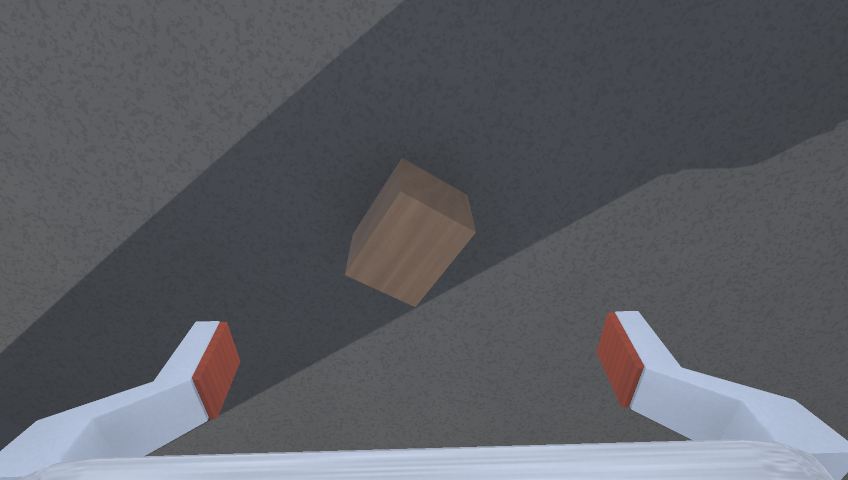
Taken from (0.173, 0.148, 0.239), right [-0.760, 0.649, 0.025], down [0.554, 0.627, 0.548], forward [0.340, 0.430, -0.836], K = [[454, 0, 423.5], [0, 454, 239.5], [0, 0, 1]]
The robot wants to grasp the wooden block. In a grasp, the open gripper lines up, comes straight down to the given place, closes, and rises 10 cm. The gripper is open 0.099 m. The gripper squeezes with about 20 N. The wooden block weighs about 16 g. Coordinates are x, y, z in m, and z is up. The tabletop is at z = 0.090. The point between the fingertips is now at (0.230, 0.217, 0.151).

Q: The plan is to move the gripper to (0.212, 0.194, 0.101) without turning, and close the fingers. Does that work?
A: No

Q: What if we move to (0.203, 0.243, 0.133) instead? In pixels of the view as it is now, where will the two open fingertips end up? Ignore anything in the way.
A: (377, 301) and (696, 294)

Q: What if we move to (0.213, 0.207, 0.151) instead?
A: (247, 288) and (645, 279)
